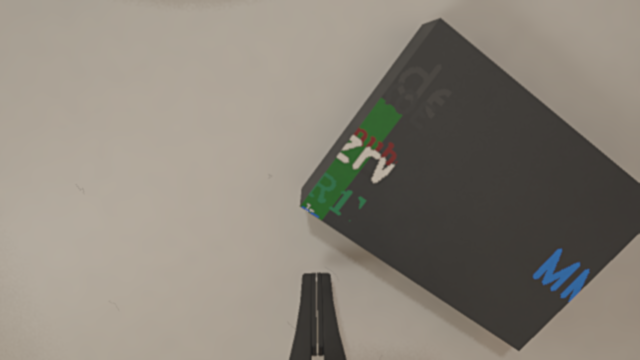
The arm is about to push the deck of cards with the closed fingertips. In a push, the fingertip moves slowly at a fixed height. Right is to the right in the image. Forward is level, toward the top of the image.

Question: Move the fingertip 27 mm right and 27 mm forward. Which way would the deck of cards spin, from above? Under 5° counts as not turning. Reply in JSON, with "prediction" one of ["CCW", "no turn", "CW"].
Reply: {"prediction": "CW"}

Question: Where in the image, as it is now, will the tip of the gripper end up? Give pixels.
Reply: (396, 206)
